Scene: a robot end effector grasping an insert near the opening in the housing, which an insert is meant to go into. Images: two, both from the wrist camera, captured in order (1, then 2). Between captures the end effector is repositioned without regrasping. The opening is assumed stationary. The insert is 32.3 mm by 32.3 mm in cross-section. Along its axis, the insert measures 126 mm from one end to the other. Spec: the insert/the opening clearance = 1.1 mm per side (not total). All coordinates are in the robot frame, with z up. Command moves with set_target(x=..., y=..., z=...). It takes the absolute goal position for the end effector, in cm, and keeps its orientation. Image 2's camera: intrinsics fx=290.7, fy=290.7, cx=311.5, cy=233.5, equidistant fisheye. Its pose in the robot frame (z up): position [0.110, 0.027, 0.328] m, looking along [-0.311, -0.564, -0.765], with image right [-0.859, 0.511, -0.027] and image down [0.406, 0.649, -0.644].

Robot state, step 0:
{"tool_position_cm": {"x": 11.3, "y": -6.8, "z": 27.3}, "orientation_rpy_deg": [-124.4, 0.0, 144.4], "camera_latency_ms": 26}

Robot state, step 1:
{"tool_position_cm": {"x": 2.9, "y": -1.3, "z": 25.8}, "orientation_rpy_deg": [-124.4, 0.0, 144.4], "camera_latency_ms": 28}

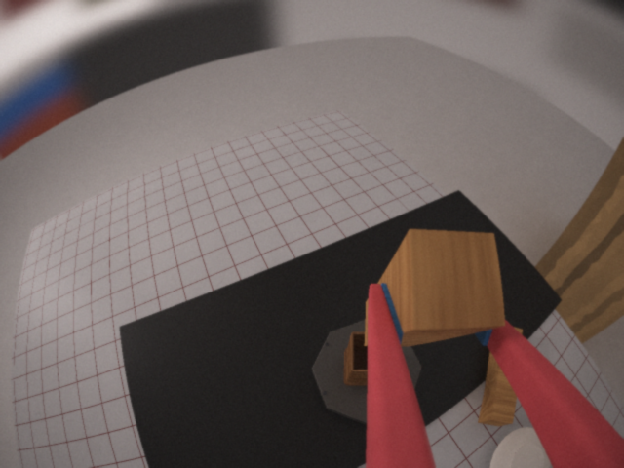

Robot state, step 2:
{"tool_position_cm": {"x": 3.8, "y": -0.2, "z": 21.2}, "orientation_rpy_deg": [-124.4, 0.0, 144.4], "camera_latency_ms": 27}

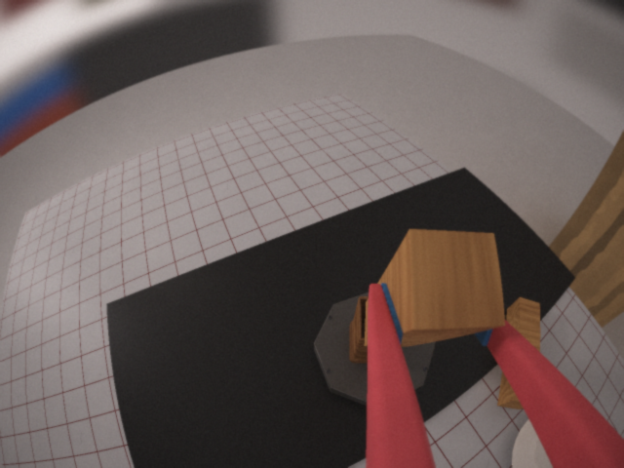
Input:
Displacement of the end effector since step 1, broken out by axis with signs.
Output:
{"x": 0.9, "y": 1.1, "z": -4.6}
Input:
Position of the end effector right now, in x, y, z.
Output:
{"x": 3.8, "y": -0.2, "z": 21.2}
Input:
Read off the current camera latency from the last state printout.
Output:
27 ms
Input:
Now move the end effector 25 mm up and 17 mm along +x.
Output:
set_target(x=5.5, y=-0.2, z=23.7)
